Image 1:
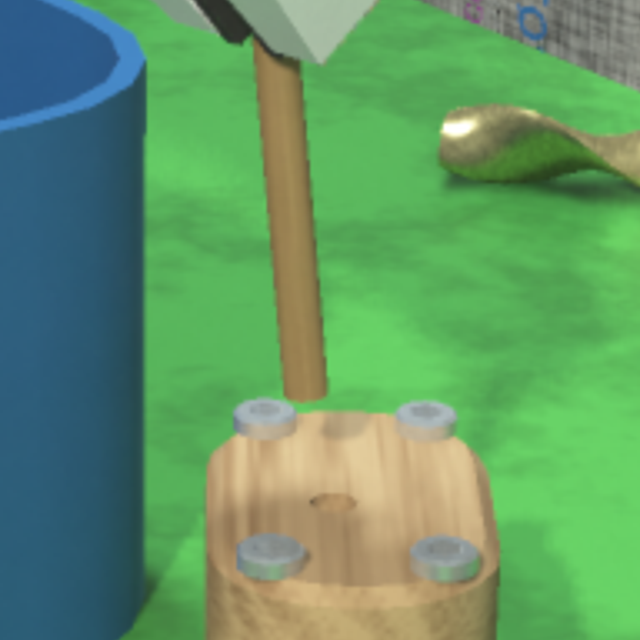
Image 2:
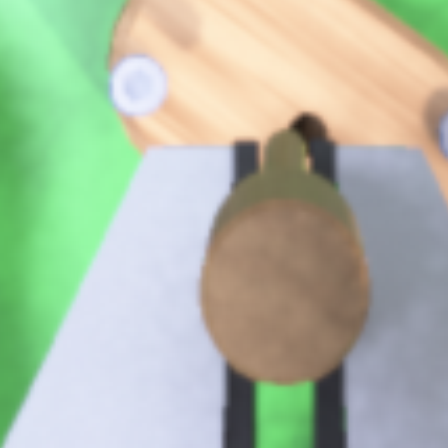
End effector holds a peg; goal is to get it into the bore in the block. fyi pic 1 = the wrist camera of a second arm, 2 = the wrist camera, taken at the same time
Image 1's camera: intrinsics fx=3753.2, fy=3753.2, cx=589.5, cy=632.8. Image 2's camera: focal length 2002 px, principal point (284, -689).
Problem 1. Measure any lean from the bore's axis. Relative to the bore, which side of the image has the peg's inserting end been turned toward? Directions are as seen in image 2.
Right
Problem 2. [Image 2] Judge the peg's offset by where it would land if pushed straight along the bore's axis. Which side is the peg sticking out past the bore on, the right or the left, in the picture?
left
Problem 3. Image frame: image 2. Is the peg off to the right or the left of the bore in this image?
The left
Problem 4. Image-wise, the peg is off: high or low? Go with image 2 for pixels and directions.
Low
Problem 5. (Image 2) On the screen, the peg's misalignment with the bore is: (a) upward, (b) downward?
(b) downward
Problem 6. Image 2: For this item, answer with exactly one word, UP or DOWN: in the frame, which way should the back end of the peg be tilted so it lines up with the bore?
UP
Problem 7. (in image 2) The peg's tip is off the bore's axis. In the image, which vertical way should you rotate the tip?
Down
